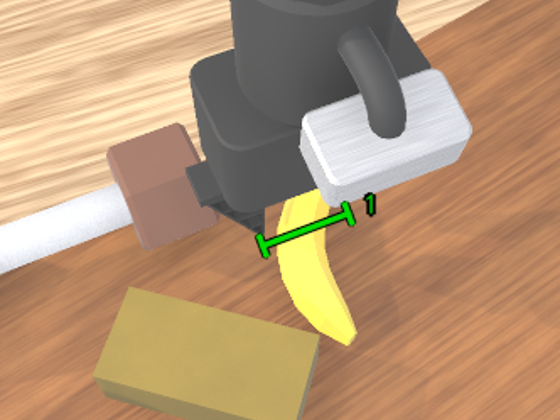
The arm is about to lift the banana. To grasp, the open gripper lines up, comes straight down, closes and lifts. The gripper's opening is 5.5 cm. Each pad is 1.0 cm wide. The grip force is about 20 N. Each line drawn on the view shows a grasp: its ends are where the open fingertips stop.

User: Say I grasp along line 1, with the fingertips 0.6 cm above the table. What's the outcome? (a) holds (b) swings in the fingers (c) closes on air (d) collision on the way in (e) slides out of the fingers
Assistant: a
